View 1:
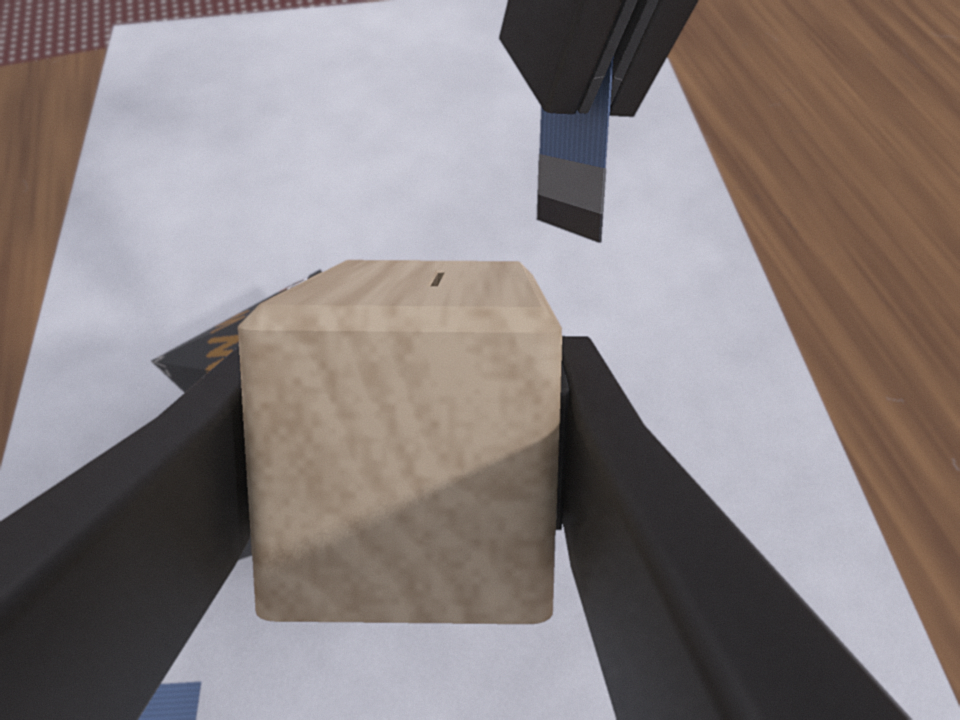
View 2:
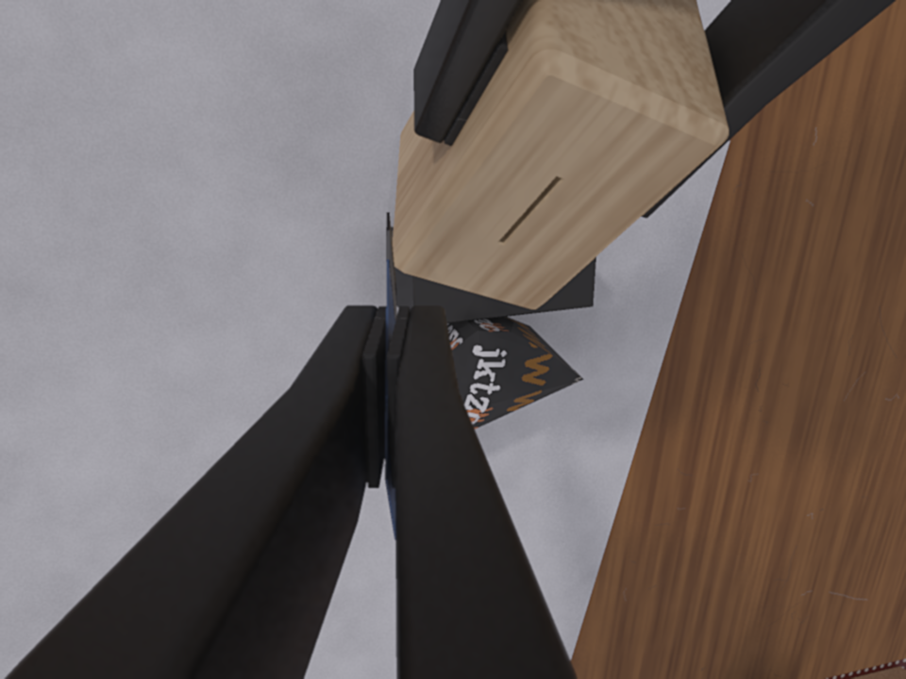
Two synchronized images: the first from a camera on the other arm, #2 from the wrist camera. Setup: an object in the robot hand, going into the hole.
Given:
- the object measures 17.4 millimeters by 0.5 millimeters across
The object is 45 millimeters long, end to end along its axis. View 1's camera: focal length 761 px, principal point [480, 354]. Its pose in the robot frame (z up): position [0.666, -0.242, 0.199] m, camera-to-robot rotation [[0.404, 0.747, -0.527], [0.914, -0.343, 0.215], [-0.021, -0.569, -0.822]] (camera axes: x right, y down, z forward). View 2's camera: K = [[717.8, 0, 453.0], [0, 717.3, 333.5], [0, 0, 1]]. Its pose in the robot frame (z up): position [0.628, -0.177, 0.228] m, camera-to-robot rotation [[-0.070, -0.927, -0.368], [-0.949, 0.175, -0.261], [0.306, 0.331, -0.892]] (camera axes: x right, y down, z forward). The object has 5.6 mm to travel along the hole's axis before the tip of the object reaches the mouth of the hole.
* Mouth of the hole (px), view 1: [437, 277]
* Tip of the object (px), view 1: [566, 230]
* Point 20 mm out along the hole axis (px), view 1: [436, 118]
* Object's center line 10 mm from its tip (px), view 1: [570, 160]
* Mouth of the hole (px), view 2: [528, 213]
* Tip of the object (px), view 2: [391, 252]
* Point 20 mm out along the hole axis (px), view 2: [533, 319]
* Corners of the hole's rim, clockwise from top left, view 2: [556, 177], [562, 179], [503, 244], [498, 242]
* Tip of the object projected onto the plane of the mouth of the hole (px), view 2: [393, 225]
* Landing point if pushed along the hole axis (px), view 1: [565, 268]
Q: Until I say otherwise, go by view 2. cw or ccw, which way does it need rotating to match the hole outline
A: cw
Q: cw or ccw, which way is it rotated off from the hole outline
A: ccw
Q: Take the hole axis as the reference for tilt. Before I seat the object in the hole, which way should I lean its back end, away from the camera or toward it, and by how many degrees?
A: Away from the camera, by 8 degrees.
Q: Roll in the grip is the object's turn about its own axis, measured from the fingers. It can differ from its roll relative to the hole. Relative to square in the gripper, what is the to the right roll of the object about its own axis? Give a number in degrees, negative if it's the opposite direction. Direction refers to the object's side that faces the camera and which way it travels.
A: 0
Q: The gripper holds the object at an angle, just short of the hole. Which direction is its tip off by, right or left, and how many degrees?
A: Left, 4 degrees
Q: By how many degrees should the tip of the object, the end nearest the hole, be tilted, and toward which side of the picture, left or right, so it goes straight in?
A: 4° to the right
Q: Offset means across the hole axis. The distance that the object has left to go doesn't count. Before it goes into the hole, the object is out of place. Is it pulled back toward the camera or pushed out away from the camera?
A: Pushed out
